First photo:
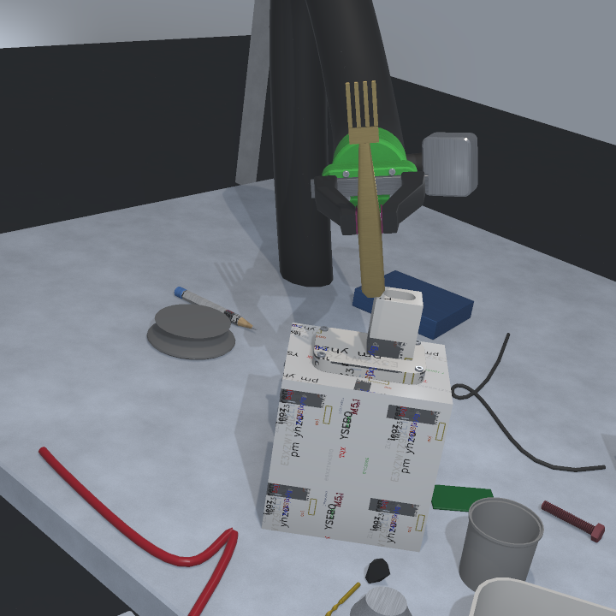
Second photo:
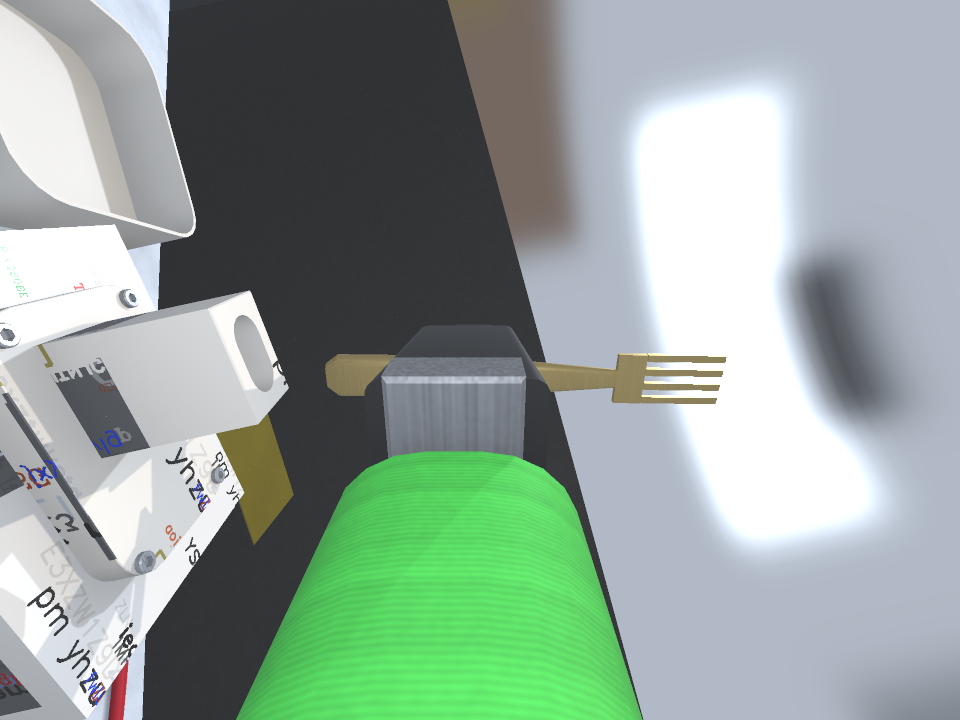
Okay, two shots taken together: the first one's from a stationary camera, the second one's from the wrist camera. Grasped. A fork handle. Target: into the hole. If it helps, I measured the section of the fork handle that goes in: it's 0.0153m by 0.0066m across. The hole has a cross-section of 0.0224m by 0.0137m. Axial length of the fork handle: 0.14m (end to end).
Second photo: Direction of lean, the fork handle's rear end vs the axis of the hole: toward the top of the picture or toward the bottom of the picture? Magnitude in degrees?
Down, 13°
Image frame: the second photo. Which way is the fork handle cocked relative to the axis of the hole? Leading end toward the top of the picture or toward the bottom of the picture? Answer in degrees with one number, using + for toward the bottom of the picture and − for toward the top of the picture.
-13
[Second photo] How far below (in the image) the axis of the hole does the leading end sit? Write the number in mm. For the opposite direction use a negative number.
11.2
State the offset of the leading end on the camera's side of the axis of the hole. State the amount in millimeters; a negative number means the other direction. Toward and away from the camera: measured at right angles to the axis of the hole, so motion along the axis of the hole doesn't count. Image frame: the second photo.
-30.5
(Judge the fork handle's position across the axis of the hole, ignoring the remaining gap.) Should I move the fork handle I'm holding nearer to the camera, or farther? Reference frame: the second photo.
I should move it nearer.
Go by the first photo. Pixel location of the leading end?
(373, 296)
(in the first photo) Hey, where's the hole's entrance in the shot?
(399, 295)
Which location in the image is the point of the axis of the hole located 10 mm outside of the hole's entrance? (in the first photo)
(402, 281)
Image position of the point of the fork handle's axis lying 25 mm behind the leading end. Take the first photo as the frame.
(371, 260)
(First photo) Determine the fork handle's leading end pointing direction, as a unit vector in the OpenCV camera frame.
[0.08, 0.93, 0.35]
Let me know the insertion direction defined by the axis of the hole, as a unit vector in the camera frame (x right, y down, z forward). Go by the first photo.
[-0.13, 0.90, 0.42]
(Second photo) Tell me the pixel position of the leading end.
(327, 375)
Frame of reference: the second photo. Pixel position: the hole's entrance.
(255, 353)
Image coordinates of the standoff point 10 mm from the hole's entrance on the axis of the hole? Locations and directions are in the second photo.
(290, 346)
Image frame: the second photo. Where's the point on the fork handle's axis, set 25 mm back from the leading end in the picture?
(399, 375)
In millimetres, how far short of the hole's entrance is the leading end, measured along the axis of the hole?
7.6 mm
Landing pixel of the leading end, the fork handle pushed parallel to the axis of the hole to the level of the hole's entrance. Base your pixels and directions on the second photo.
(306, 379)
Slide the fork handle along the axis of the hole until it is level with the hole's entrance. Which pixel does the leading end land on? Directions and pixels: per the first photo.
(371, 306)
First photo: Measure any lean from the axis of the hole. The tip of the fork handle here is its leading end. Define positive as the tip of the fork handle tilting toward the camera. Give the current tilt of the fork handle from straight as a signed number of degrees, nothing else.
3
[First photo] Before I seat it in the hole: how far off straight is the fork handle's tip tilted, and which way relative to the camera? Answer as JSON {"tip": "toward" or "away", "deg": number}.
{"tip": "toward", "deg": 3}
